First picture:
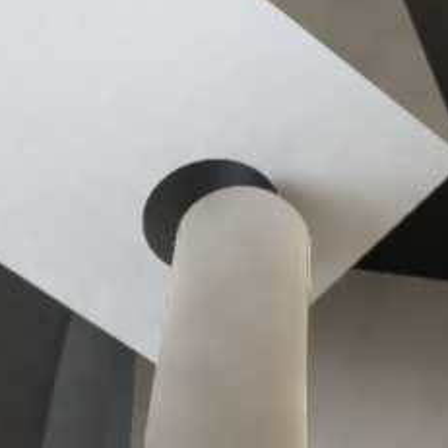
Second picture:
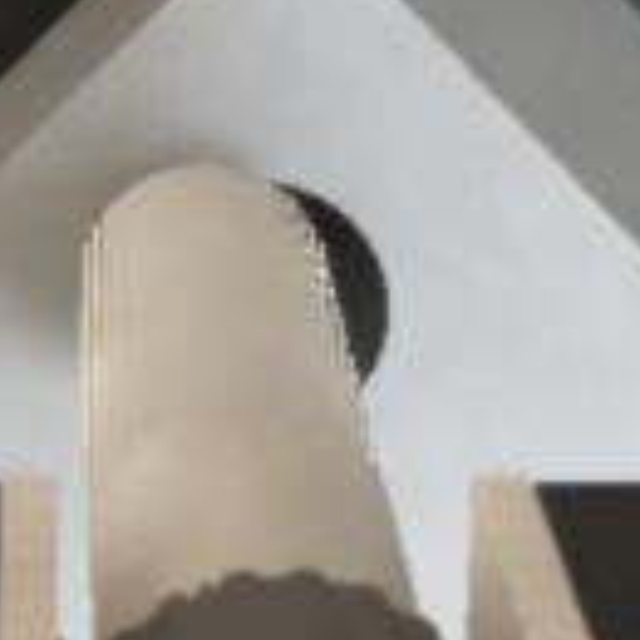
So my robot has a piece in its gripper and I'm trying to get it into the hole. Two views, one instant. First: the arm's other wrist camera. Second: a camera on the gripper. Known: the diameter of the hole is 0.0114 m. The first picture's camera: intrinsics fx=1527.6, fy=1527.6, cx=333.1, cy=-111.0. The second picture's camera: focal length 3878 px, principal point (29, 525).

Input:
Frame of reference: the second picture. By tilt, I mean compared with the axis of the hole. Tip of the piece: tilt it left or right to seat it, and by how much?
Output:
Right by 8°
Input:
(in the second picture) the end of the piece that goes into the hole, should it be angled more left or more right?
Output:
right
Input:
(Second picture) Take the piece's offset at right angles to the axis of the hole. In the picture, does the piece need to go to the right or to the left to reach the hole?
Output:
It needs to go to the right.
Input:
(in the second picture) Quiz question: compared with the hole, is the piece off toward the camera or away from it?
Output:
Toward it
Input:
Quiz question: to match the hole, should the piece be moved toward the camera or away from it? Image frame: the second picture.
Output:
Away from it
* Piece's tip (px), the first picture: (243, 236)
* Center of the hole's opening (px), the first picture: (212, 218)
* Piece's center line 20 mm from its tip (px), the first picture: (228, 409)
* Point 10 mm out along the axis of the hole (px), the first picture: (221, 296)
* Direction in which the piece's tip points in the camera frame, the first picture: [0.00, -0.39, 0.92]
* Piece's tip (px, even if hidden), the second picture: (202, 280)
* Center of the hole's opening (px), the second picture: (258, 309)
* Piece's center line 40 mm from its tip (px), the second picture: (252, 611)
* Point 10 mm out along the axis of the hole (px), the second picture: (238, 376)
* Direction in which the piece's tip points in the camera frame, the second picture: [0.00, -0.34, 0.94]
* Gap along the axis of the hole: 0.8 mm
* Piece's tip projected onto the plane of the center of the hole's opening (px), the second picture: (204, 275)
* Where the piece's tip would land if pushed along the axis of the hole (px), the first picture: (242, 230)
